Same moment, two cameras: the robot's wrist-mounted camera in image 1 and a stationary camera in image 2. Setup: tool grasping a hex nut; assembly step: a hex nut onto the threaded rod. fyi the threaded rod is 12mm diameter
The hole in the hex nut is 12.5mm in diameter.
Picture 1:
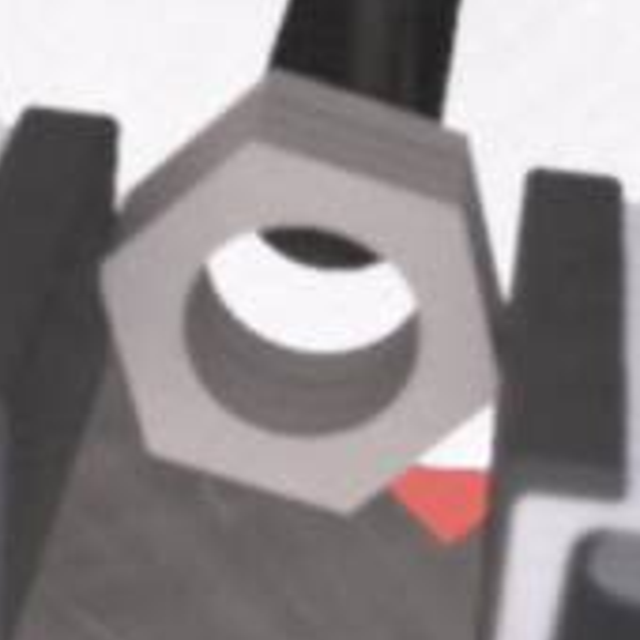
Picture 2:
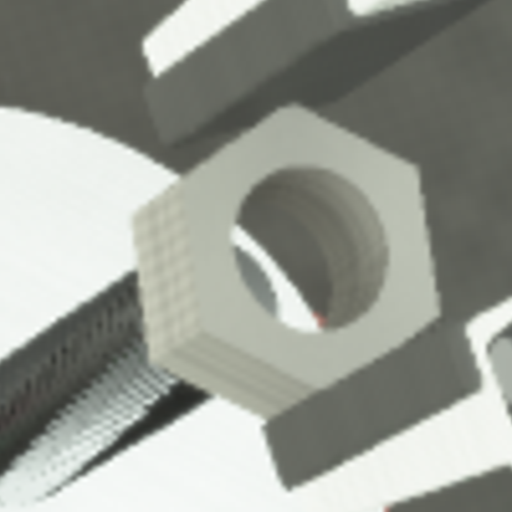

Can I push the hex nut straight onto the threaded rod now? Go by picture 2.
Yes. It's lined up and straight, so guide it straight on.
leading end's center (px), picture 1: (319, 250)
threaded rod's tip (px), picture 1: (332, 186)
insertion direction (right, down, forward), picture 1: [0.02, -0.46, 0.89]
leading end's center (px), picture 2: (256, 281)
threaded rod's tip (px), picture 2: (212, 309)
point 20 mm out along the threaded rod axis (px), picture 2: (318, 241)
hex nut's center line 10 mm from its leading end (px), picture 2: (310, 248)
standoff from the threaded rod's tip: 8.6 mm
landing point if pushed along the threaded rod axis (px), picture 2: (211, 310)
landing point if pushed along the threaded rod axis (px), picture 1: (333, 187)
